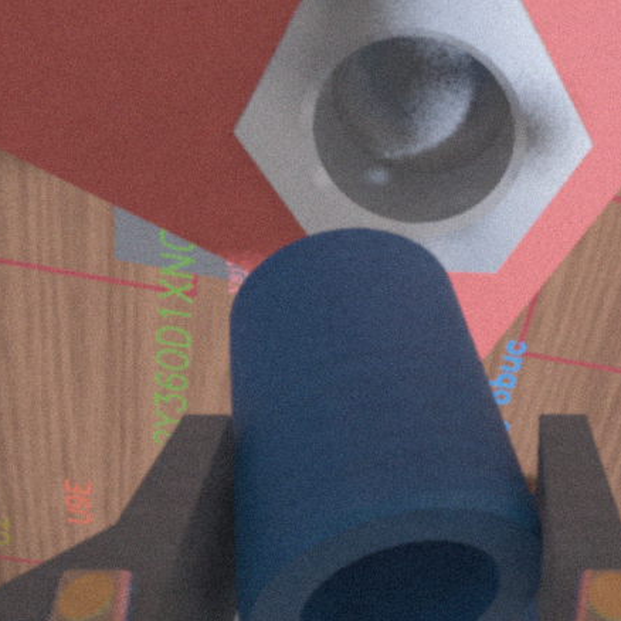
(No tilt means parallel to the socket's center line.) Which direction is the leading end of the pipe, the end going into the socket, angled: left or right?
left

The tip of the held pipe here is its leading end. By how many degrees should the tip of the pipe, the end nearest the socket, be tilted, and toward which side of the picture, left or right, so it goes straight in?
16° to the right

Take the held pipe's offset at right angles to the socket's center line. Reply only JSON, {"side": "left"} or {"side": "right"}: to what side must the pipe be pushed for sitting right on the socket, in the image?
{"side": "right"}

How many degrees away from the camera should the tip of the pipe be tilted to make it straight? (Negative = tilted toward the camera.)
2°

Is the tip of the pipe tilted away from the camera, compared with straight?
No

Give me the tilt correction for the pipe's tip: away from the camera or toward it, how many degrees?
Away from the camera, 2°

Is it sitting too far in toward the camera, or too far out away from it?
Too far out away from it

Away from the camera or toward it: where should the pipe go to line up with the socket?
Toward it
